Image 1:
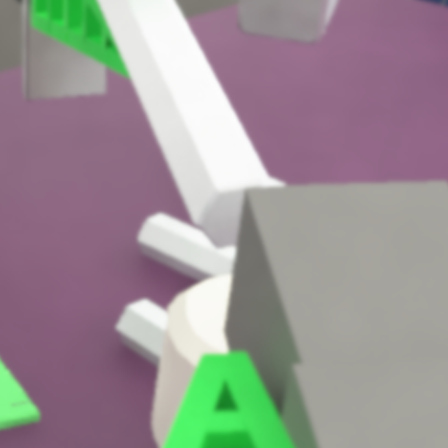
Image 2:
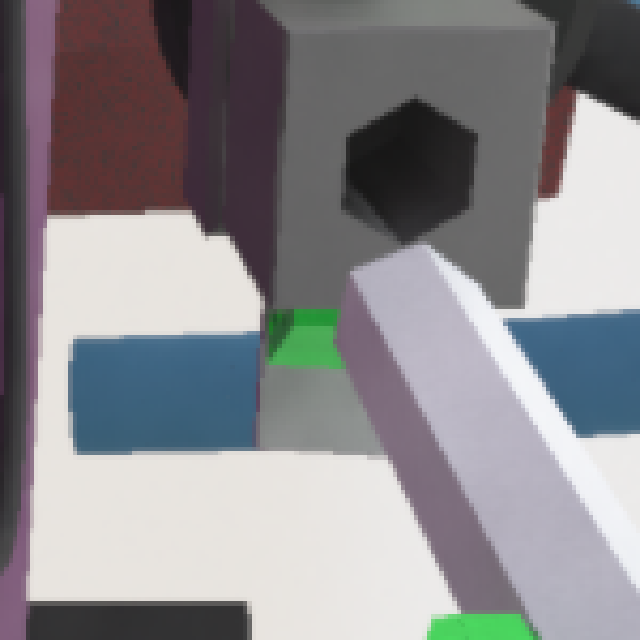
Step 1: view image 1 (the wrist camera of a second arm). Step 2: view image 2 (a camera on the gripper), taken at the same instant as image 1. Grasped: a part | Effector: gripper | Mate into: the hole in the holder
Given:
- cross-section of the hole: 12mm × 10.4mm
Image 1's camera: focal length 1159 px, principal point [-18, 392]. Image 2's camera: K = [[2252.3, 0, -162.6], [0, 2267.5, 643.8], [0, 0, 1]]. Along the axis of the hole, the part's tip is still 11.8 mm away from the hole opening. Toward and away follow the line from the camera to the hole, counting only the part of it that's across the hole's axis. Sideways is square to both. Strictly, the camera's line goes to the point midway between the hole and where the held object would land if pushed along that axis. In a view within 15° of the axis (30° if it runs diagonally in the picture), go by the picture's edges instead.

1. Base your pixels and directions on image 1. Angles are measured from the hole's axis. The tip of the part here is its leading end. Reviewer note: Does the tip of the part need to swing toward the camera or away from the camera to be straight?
The tip needs to swing 3° toward the camera.
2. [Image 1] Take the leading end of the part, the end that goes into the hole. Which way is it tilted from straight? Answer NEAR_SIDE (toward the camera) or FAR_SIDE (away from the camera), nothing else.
FAR_SIDE
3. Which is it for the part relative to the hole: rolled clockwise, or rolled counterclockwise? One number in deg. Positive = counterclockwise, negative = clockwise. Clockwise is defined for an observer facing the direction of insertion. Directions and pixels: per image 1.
-7
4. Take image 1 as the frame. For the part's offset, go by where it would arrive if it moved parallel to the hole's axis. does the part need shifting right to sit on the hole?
yes
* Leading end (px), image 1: [239, 217]
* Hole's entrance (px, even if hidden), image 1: [328, 257]
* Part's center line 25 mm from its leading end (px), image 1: [190, 115]
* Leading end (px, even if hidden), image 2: [403, 311]
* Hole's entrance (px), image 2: [408, 172]
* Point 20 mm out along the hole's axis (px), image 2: [464, 231]
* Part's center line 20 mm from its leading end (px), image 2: [463, 419]
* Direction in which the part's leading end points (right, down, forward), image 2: [0.01, -0.50, 0.87]
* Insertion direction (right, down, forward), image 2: [0.03, -0.40, 0.91]
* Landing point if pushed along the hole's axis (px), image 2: [374, 272]
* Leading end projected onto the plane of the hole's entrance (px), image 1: [257, 273]
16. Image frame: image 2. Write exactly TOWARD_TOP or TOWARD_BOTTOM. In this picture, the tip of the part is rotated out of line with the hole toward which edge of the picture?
TOWARD_TOP
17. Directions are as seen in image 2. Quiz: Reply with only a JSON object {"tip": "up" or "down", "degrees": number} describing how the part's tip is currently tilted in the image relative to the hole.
{"tip": "up", "degrees": 6}
